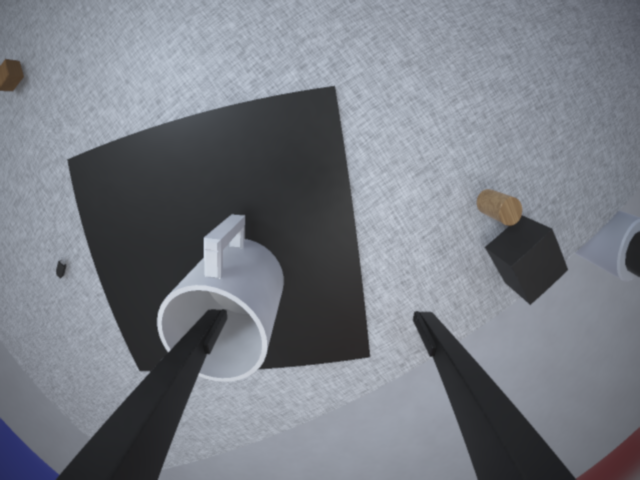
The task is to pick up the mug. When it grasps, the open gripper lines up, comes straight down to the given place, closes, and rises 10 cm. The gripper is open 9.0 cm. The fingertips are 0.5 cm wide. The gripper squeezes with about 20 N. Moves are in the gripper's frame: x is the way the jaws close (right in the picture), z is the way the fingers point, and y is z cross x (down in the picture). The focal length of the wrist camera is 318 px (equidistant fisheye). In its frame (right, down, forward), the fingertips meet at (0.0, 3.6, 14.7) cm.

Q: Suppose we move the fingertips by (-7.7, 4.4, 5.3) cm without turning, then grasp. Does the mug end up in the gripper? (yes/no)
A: yes

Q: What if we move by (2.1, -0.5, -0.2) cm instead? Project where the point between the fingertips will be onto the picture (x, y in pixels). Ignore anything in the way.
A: (366, 311)

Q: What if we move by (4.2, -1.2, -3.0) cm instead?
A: (428, 327)

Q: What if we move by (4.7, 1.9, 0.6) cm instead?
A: (408, 341)

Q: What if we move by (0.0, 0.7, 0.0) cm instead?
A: (320, 328)

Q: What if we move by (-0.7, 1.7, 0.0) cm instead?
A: (306, 345)

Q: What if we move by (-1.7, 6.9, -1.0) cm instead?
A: (288, 426)

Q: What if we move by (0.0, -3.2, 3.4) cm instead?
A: (321, 231)

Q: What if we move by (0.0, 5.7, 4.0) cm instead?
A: (319, 358)
